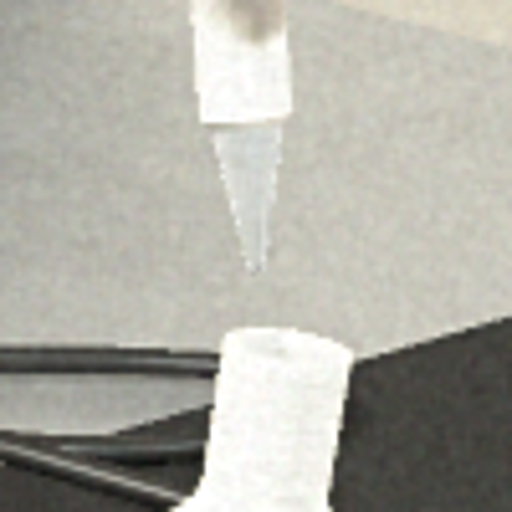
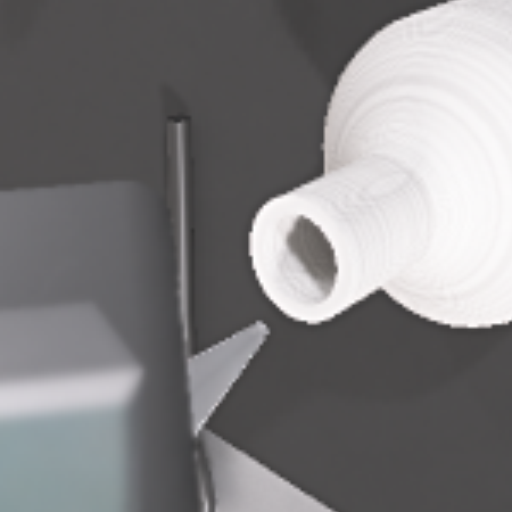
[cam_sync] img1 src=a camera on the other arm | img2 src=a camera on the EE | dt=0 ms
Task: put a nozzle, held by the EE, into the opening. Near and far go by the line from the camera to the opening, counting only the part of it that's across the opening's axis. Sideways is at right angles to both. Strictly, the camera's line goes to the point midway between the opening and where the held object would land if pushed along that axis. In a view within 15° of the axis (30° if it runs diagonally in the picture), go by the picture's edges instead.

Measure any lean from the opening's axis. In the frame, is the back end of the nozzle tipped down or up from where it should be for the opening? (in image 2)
down
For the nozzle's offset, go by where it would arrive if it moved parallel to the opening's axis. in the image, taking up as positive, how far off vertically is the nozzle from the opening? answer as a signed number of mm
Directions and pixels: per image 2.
-4.4 mm
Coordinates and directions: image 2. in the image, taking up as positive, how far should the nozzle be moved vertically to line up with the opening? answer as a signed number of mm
+4.4 mm
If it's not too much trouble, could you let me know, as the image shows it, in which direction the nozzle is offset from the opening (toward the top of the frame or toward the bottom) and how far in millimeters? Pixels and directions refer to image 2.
Toward the bottom of the frame, 4.4 mm
